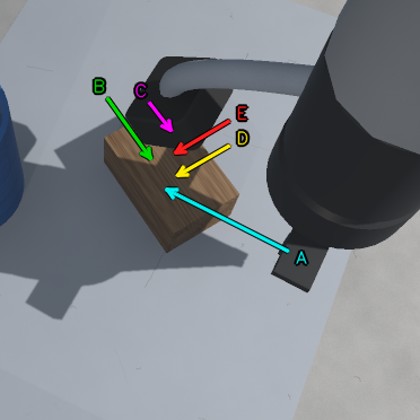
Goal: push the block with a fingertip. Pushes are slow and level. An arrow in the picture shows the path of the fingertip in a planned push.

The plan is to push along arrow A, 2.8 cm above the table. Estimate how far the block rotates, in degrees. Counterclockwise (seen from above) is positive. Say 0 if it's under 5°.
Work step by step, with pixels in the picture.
The push goes from [287, 250] to [167, 189].
In the picture, it goes mostly left.
The center of mass is at [168, 176]. Projected to the push's height, it's at [169, 170].
The push's line passes below the center of mass.
Pushing left, below the center of mass, turns it clockwise.
Answer: -10
